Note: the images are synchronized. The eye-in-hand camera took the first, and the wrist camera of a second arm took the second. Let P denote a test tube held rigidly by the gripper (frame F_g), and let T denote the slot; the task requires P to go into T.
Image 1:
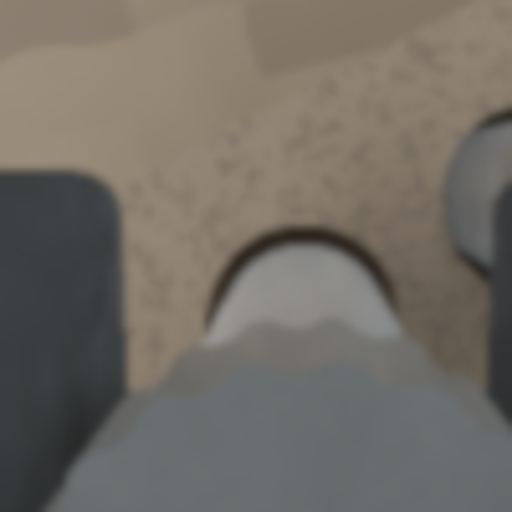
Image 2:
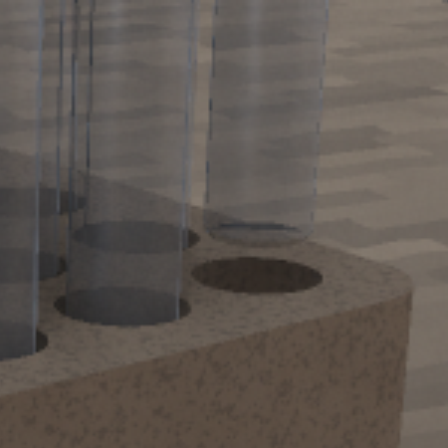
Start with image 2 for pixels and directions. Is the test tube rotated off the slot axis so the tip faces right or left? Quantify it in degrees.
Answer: 0 degrees

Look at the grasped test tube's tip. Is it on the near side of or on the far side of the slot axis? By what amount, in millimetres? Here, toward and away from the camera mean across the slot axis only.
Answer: 0 mm

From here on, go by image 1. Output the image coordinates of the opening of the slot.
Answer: (303, 324)

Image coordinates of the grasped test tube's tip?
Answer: (304, 329)

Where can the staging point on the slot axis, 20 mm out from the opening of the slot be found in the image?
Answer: (302, 348)

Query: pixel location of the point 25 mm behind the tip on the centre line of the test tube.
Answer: (304, 364)

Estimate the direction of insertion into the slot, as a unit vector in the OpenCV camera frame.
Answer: [0.00, 0.17, 0.99]

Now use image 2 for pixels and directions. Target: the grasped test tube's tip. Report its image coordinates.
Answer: (258, 234)

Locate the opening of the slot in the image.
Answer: (256, 275)

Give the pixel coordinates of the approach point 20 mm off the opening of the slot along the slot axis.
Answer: (266, 112)

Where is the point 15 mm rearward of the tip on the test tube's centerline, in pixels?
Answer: (265, 111)

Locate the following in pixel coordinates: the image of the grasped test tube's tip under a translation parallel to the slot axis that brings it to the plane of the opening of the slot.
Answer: (255, 275)

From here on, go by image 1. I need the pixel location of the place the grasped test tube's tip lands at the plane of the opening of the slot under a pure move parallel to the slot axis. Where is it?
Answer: (304, 324)

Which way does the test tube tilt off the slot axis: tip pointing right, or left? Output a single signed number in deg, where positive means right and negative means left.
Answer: 0
